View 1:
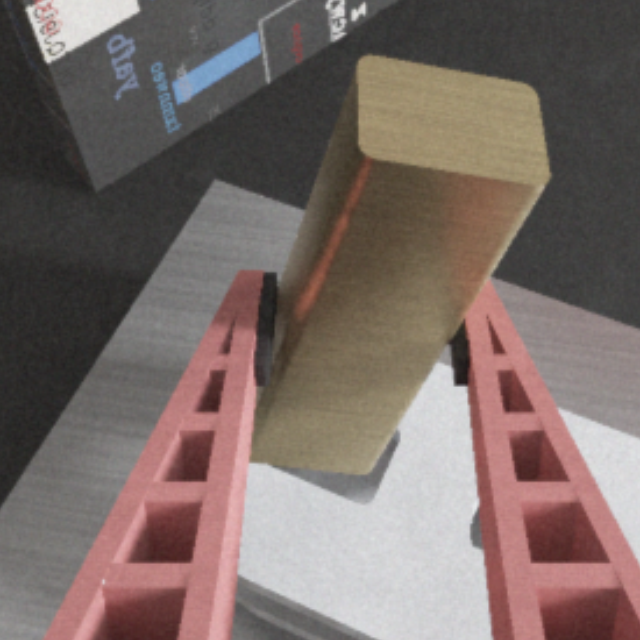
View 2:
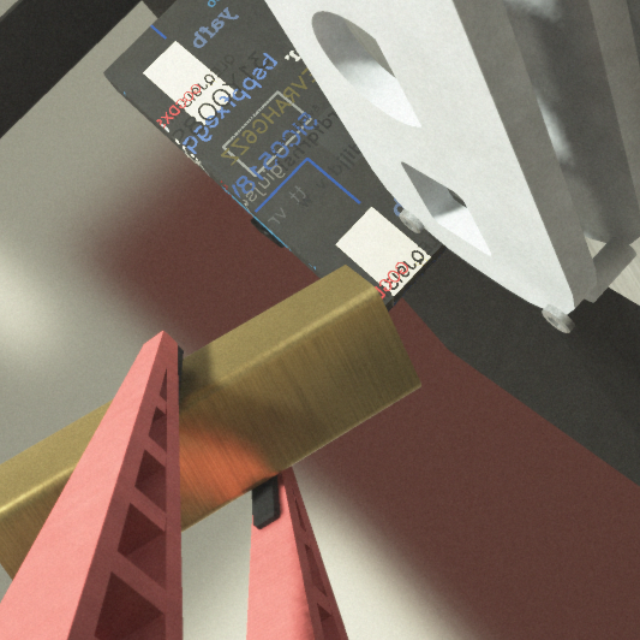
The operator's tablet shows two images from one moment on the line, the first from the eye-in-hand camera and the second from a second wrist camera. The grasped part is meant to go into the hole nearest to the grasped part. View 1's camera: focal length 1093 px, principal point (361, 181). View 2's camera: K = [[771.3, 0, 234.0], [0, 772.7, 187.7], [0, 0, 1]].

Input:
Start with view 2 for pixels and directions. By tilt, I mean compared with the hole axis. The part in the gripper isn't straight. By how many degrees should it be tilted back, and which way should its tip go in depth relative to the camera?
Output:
6°, tip toward the camera

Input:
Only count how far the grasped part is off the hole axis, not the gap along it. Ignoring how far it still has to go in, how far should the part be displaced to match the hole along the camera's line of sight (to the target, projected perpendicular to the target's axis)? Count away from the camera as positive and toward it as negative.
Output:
+4.2 mm

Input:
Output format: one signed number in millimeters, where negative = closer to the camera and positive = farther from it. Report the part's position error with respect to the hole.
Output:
-4.2

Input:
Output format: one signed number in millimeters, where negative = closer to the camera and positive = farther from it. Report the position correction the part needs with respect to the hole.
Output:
4.2

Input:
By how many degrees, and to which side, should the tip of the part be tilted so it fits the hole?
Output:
16° to the left

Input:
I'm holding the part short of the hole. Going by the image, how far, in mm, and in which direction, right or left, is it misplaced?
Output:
5.4 mm, right

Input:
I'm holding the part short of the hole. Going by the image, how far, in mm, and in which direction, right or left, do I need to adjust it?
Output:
5.4 mm, left
